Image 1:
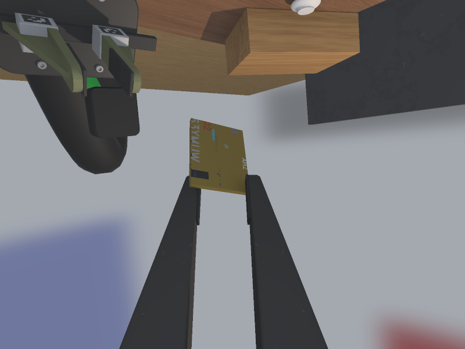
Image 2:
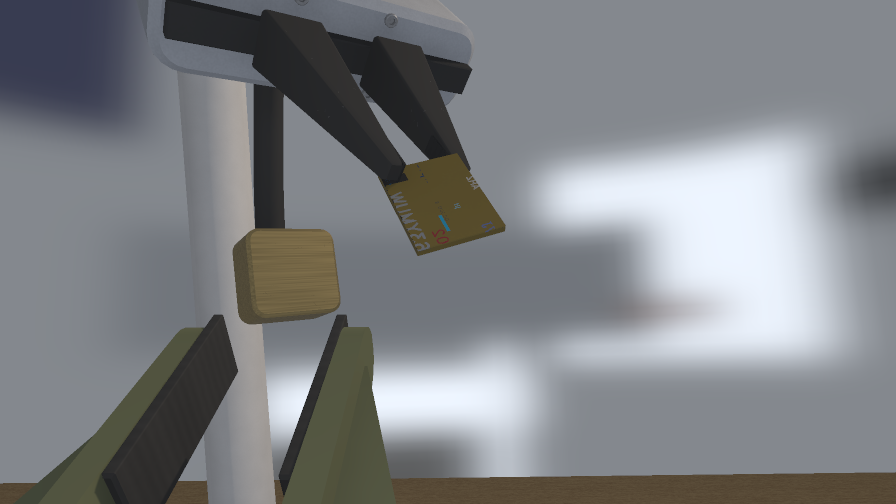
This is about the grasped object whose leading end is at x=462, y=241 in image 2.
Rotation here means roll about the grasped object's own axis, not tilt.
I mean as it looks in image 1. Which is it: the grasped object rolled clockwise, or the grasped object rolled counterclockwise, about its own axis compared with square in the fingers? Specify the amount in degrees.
clockwise, 23 deg
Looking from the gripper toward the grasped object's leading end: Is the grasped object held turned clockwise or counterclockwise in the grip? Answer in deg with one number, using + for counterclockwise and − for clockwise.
-23
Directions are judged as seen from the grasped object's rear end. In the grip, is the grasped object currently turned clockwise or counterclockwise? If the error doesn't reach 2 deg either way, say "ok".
clockwise
